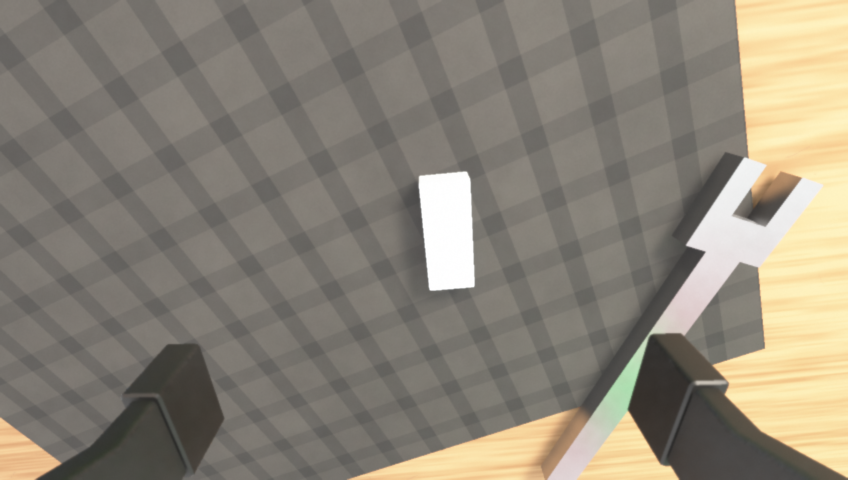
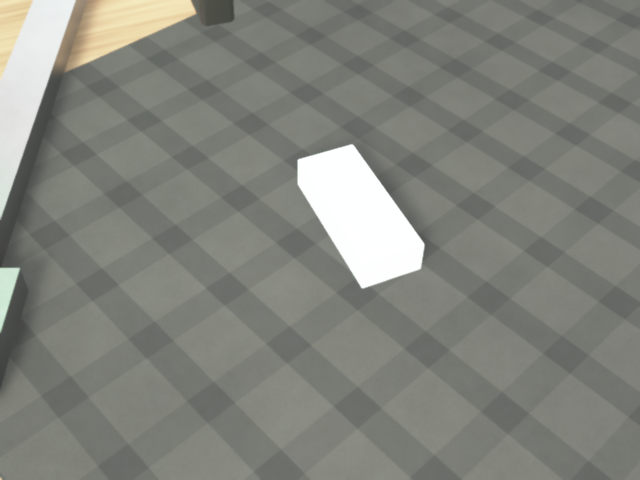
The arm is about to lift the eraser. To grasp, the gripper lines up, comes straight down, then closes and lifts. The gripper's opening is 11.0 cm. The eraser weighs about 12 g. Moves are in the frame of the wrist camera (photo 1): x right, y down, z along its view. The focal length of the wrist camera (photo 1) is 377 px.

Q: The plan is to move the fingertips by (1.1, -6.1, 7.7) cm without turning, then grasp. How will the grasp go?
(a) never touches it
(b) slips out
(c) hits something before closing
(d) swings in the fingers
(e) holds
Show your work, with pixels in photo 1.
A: Open fingertips: (330, 188) and (567, 183)
Their height above the table: 0.5 cm
Way in: clear.
The fingers overlap it by 0.8 cm from their tips.
Width at the pads: 2.2 cm
Once gripped, the pads press on it head-on.
Weight: about 12 g
Center of mass: (447, 233), 2.1 cm horizontally from the middle of where it's gripped
The pads can hold that.
Answer: e

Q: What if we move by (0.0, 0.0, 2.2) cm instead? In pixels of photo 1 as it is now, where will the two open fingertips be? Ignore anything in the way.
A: (252, 357) and (597, 349)

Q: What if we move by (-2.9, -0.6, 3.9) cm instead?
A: (194, 325) and (498, 318)

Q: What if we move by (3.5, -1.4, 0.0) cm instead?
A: (347, 329) and (769, 320)
